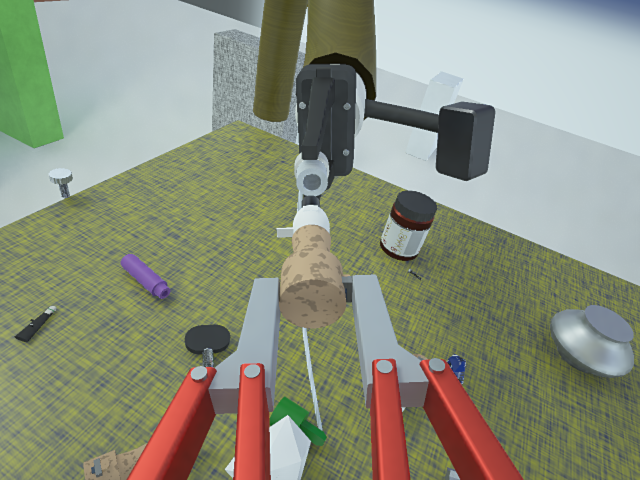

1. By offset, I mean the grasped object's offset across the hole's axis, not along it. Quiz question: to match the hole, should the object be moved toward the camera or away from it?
Toward it
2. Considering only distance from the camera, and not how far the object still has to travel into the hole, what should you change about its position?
Move it closer to the camera
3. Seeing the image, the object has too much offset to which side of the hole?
The left
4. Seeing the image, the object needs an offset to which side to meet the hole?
The right
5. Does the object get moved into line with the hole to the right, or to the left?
right
